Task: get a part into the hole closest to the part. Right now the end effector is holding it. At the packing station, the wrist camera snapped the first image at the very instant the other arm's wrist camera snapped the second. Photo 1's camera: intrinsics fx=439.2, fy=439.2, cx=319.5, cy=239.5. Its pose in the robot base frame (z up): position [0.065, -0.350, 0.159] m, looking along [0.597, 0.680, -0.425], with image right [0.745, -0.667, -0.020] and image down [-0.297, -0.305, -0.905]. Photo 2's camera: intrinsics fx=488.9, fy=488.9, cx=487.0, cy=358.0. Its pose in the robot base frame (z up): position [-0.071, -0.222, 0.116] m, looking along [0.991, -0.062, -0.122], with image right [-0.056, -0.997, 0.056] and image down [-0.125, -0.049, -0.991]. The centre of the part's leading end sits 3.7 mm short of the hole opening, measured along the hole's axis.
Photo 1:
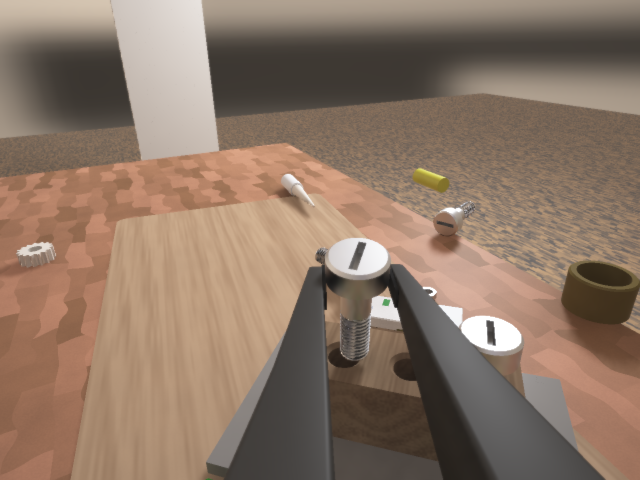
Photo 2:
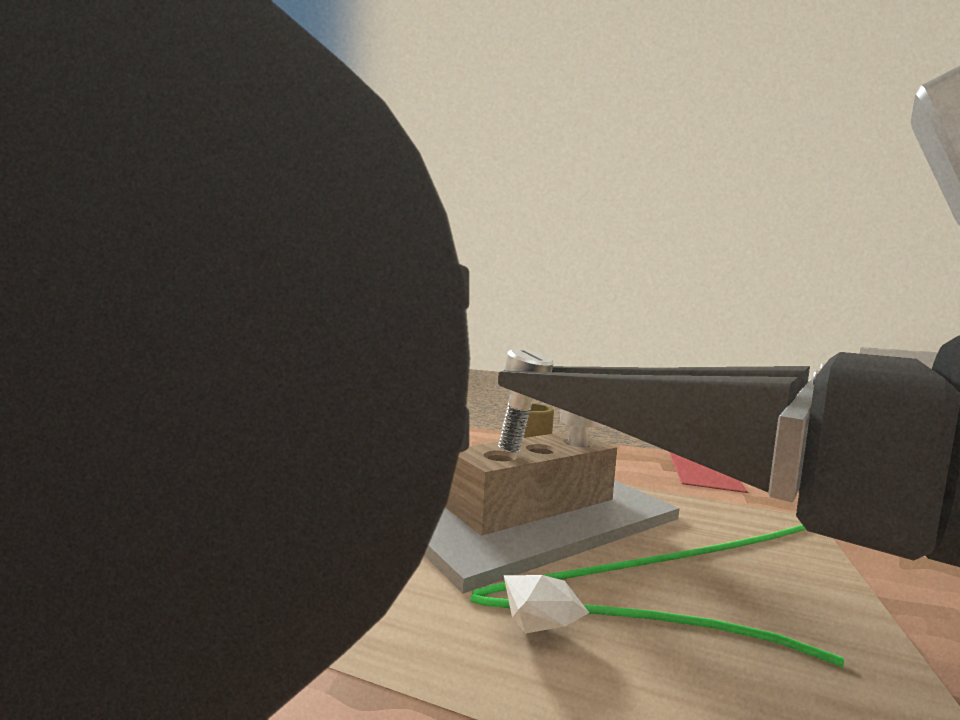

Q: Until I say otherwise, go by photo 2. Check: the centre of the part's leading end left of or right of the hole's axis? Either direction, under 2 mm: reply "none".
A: Right
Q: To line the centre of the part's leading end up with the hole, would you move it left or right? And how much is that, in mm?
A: Left, 4.2 mm
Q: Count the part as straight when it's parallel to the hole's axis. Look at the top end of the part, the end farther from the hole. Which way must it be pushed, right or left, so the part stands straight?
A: Left
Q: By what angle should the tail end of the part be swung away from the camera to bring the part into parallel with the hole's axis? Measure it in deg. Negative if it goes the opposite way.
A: 6.8
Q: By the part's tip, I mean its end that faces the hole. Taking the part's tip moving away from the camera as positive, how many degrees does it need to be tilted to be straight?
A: -6.8°
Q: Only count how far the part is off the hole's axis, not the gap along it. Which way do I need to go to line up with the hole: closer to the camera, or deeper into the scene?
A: Closer to the camera.
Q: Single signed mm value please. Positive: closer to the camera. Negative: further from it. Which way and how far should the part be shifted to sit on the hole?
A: 2.1
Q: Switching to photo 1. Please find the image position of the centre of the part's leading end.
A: (354, 350)
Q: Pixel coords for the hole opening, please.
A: (343, 353)
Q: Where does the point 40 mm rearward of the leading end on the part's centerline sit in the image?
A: (357, 277)
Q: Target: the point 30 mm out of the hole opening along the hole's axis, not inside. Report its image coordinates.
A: (344, 292)
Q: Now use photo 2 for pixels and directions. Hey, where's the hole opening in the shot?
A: (500, 455)
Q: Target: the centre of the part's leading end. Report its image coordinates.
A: (509, 448)
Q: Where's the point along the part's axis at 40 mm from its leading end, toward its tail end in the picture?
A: (526, 374)
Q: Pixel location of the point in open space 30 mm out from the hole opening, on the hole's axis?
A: (503, 397)
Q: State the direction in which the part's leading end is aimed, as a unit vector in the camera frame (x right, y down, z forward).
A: [-0.21, 0.95, 0.24]
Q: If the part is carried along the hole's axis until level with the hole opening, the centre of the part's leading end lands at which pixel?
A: (508, 455)
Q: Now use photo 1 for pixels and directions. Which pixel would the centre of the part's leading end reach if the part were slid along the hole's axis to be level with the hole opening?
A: (354, 357)
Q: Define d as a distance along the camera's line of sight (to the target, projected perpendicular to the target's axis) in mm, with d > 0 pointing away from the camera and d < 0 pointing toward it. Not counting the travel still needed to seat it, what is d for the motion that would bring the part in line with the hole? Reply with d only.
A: 1.9
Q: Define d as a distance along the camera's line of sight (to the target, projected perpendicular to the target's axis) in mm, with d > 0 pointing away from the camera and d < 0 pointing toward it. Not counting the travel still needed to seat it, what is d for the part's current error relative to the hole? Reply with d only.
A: -1.9
